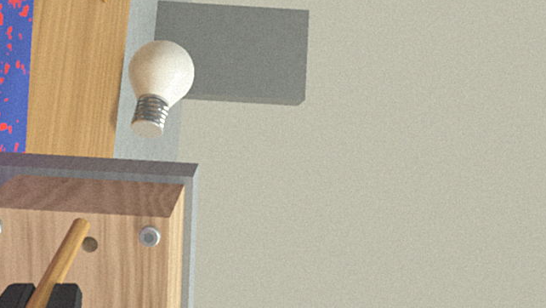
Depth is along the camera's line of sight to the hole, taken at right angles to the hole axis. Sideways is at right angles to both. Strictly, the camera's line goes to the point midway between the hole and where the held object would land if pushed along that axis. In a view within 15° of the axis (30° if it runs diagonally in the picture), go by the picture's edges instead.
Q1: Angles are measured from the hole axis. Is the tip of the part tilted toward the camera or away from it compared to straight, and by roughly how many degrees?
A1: Toward the camera, 14°

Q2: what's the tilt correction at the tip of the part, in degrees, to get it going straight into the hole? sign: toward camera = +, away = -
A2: -14°

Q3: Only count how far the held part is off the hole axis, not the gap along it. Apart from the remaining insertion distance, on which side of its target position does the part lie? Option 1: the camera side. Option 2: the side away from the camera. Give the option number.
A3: 1

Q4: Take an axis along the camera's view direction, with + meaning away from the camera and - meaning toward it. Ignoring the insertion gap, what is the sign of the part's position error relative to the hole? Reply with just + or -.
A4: -

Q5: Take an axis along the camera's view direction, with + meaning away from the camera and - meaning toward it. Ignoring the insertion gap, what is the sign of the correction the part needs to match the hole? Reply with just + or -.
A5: +
